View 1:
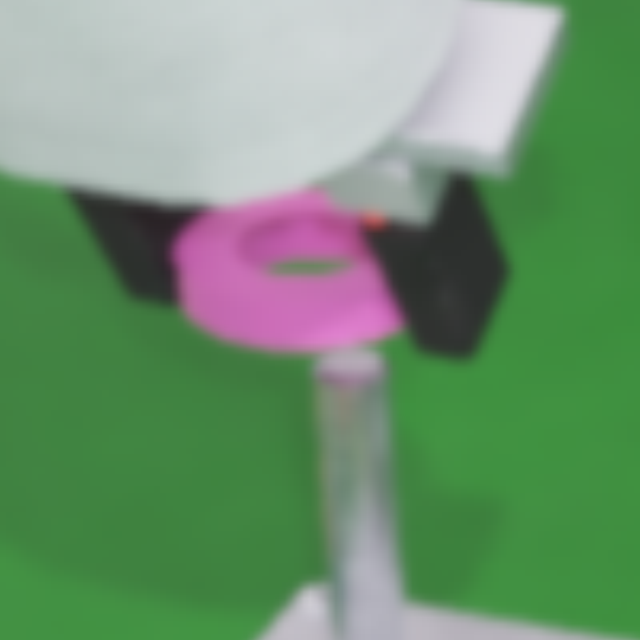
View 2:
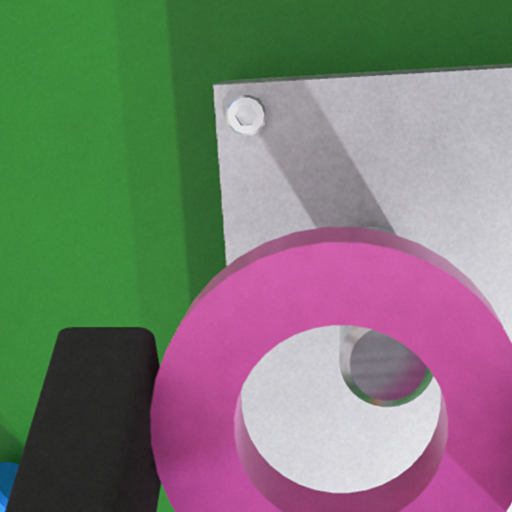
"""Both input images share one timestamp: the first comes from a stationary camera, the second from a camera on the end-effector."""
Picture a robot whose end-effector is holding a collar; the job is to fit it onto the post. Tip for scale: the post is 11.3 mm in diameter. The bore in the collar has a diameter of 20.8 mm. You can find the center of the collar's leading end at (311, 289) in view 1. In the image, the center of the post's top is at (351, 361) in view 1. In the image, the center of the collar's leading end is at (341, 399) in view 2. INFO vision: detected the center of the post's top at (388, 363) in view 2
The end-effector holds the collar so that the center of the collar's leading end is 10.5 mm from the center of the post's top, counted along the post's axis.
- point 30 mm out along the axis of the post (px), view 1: (338, 166)
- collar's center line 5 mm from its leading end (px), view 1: (308, 258)
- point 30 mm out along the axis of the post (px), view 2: (405, 474)
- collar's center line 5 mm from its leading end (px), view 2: (341, 418)
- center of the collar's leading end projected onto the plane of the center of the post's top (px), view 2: (341, 367)
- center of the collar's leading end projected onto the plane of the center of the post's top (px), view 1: (316, 356)
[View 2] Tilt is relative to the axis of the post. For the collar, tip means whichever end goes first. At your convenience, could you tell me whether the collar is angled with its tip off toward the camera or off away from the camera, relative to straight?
Toward
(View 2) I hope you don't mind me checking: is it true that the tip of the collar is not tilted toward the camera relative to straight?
No
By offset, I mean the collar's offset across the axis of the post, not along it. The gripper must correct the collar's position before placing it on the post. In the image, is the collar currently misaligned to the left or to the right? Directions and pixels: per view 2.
To the left
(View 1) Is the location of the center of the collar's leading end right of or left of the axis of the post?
left
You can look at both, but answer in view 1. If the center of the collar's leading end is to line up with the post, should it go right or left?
right
